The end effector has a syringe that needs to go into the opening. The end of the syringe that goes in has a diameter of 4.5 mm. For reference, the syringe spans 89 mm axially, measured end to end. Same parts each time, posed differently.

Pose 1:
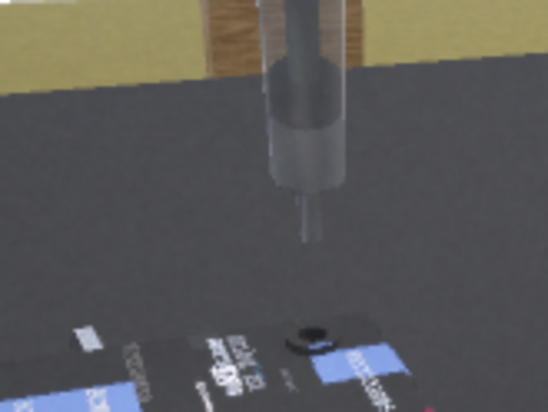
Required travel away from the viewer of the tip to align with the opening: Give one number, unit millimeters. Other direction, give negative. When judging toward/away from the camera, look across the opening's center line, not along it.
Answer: -3.4
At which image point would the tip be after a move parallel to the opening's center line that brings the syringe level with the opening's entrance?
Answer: (315, 325)

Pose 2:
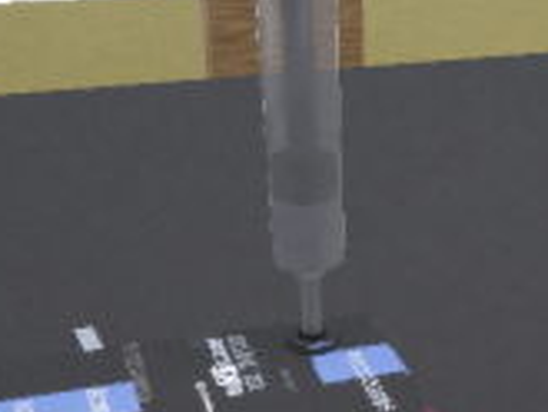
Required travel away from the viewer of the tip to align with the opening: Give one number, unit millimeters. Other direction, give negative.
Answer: 0.0
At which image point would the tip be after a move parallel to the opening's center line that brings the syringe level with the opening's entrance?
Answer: (312, 334)

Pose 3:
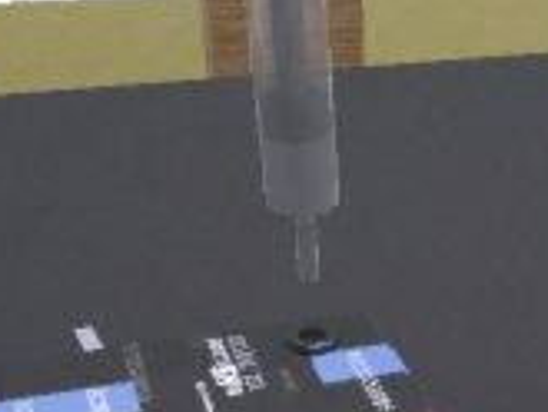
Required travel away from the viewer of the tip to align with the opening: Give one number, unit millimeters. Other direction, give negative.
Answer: 0.0
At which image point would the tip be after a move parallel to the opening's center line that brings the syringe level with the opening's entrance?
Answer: (311, 334)

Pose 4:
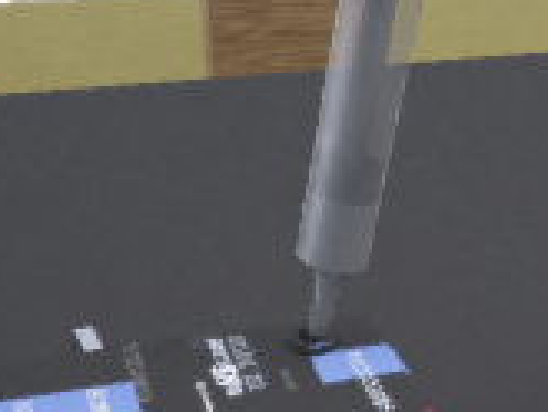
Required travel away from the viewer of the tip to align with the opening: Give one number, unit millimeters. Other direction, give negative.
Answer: +3.5
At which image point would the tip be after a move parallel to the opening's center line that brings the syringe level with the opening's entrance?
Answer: (317, 342)

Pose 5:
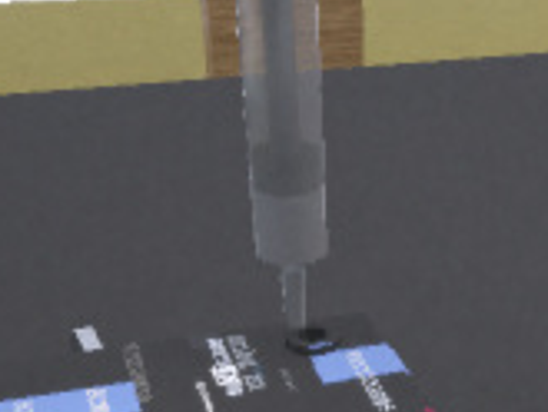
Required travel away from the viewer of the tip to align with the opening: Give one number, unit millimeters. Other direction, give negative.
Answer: +0.2
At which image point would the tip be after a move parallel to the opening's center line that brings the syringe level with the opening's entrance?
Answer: (296, 335)

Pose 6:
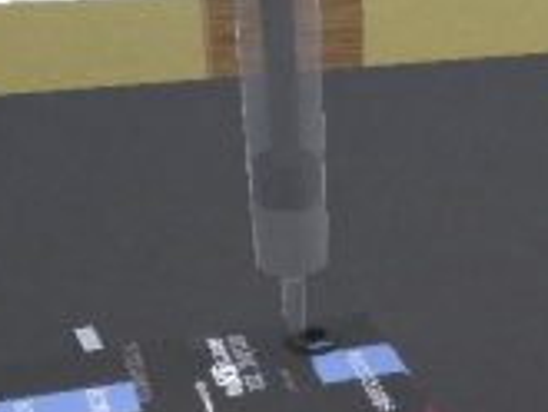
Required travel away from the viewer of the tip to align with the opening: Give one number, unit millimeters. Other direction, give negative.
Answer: +1.5
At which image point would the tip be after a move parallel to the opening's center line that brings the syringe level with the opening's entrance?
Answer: (296, 338)
